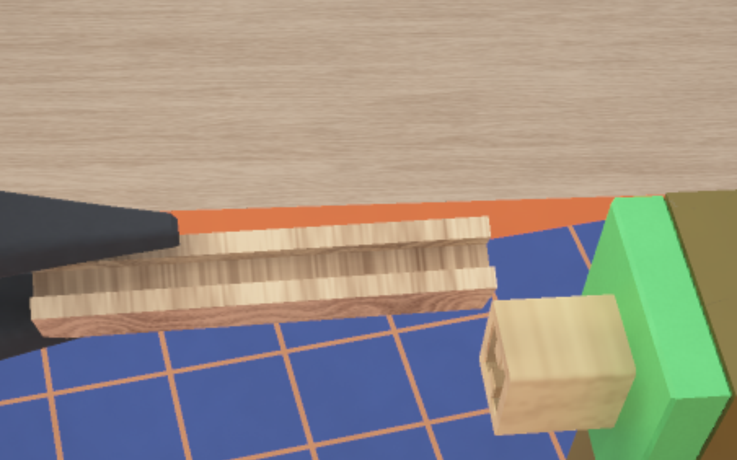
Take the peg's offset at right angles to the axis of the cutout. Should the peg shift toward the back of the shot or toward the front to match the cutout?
Toward the back

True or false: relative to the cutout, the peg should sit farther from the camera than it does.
True

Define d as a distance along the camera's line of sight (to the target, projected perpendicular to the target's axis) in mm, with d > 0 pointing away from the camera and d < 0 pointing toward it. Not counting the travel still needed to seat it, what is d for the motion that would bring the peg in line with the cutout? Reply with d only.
22.6

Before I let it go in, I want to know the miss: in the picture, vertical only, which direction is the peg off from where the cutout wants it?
Up

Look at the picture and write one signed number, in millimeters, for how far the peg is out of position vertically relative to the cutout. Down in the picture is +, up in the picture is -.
-19.0 mm

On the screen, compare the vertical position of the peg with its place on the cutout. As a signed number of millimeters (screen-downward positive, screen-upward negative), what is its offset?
-19.0 mm
